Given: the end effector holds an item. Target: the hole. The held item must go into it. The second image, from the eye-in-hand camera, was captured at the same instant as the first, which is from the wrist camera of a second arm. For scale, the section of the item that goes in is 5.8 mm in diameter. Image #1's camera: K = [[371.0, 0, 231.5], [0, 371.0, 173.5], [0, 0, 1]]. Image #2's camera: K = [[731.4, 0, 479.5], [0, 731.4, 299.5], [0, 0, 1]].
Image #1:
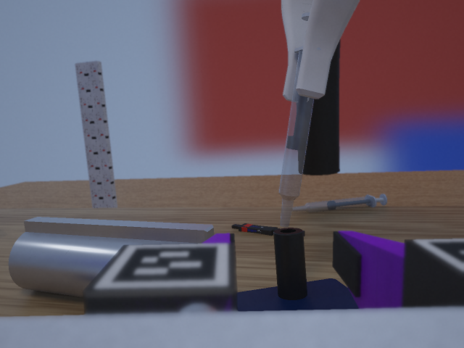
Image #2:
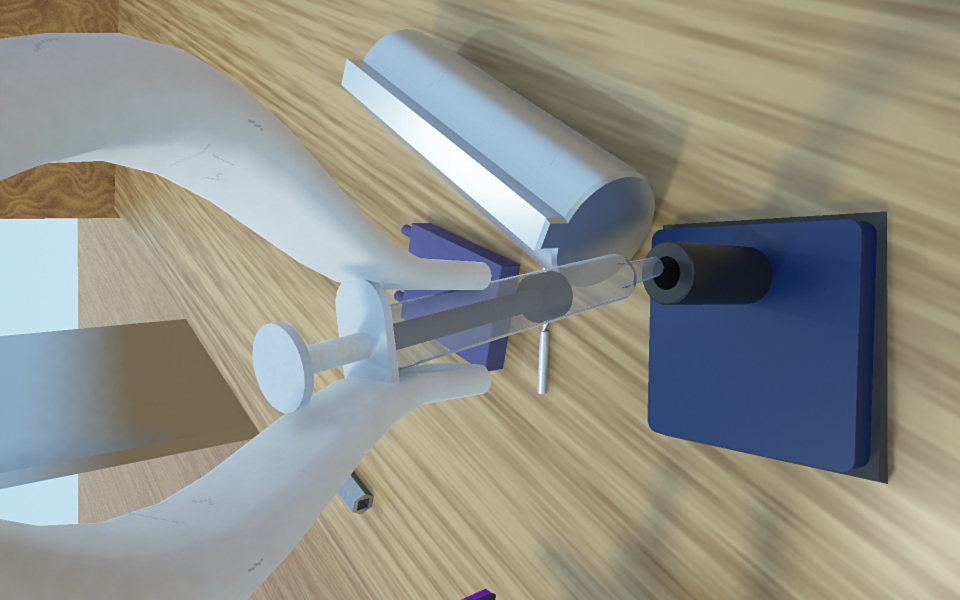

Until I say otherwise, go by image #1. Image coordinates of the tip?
[284, 225]
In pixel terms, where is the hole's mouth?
[288, 230]
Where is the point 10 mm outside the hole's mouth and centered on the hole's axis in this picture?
[286, 212]
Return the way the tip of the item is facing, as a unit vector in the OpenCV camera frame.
[-0.11, 0.97, 0.19]
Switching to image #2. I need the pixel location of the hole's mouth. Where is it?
[666, 273]
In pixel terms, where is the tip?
[654, 266]
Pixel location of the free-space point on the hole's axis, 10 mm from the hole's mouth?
[639, 272]
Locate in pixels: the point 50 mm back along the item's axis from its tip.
[525, 301]
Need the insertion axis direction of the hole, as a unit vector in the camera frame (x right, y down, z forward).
[0.79, 0.00, 0.61]
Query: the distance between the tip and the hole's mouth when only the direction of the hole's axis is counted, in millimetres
2.7 mm
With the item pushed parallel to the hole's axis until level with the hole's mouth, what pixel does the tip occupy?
[661, 267]
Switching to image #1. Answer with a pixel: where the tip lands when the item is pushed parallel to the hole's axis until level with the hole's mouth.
[284, 230]
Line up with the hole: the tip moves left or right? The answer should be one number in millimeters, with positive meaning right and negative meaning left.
1.8
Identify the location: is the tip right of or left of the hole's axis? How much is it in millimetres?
Left, 1.8 mm
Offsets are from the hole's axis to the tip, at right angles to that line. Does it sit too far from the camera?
Yes.
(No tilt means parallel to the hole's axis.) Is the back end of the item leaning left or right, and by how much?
Right, 11.9°
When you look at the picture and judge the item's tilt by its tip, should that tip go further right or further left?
The tip should go further right.
